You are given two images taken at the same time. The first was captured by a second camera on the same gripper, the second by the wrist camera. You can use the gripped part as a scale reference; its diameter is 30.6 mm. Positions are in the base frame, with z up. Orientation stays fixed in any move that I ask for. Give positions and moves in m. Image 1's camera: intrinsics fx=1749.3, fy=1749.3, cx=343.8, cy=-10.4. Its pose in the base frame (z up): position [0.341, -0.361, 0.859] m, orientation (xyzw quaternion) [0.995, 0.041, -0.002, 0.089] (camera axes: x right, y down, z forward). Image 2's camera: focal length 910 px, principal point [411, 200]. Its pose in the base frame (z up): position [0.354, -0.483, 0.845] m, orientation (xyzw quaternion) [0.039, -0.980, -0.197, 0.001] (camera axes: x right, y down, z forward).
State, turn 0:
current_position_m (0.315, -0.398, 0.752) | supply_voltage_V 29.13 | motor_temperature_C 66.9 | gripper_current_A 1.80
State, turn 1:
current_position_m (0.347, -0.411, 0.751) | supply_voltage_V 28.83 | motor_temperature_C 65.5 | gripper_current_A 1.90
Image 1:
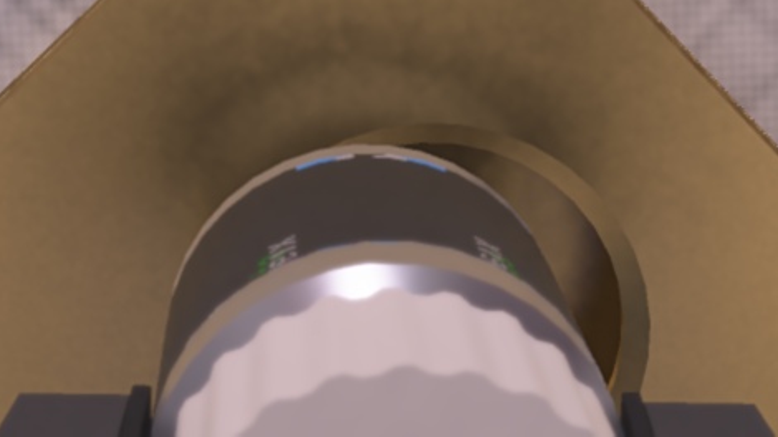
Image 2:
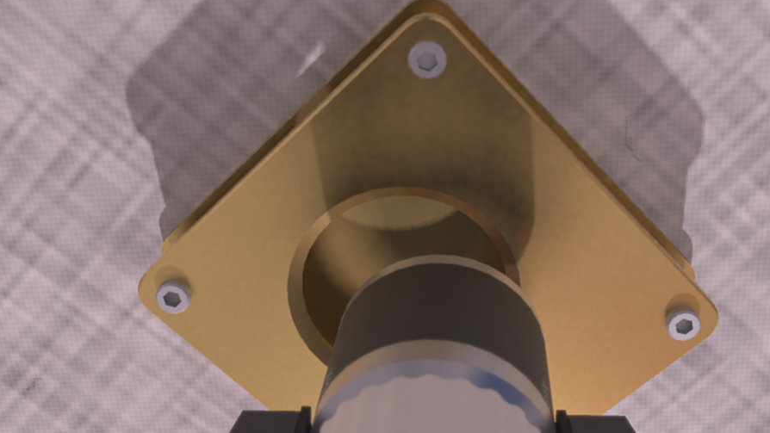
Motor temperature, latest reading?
65.5 C

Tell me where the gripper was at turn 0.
(0.315, -0.398, 0.752)

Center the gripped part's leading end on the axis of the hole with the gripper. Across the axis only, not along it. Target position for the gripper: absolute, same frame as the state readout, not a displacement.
(0.353, -0.414, 0.751)
